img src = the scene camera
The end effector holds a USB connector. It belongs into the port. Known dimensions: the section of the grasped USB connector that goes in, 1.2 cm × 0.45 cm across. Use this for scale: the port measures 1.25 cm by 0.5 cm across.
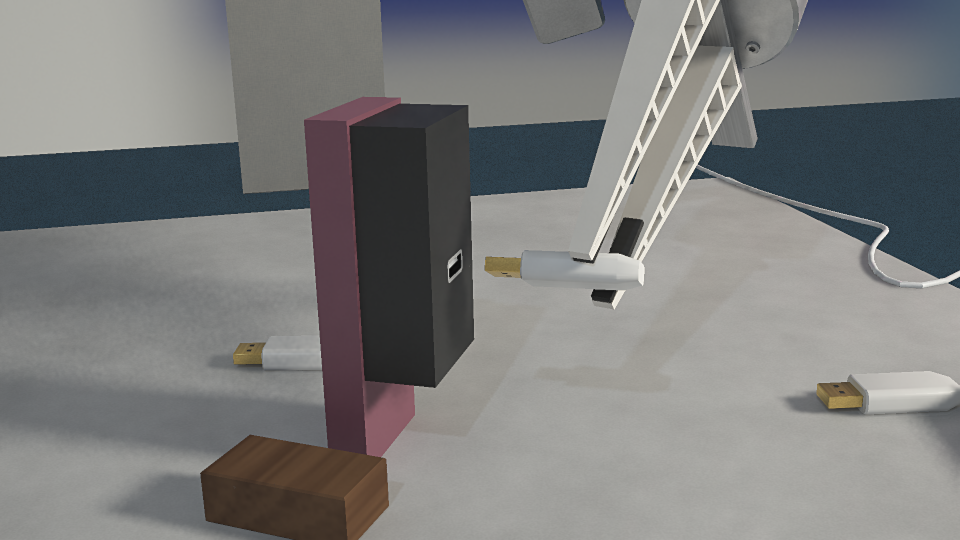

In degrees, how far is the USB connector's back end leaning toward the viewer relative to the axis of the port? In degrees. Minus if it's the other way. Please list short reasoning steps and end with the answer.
If it were straight, the USB connector would be seen about 75° from end-on
It's seen about 74° from end-on
Its back end leans 75 - 74 = 1° toward the viewer, so its tip points away from the viewer
Answer: 1
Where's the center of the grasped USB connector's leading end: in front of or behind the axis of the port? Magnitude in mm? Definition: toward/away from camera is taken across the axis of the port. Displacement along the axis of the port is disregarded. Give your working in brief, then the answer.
Tip at (489, 266), port at (455, 265)
Gap along the axis ≈ 10.6 mm
Pushed straight in, it lands at (457, 264)
Its miss has a component of 2.1 px away from the viewer
Scale that way ≈ 0.95 px/mm
Offset = 2.1 / 0.95 = 2.2 mm
Answer: Behind, 2.2 mm
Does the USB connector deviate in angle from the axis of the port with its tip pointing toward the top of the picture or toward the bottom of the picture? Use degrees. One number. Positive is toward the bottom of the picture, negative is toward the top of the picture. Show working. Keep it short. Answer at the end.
Tip at (489, 266)
30 mm back along its center line: (584, 270)
If it were straight, that would be at (584, 273)
The difference has a component of 2.3 px toward the top of the picture
At about 3.29 px/mm, that's 2.3 / 3.29 = 0.7 mm
Its back end leans asin(0.7 / 30) = 1° that way, so its tip points toward the bottom of the picture
Answer: 1
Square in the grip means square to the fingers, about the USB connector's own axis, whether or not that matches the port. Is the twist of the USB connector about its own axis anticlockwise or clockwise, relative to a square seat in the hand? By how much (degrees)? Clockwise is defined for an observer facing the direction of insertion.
Anticlockwise, 25 degrees
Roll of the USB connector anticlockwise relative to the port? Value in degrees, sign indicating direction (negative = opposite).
-27
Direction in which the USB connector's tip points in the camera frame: [-0.96, -0.04, 0.28]
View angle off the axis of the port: 73 degrees
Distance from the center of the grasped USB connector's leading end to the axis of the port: 2.3 mm
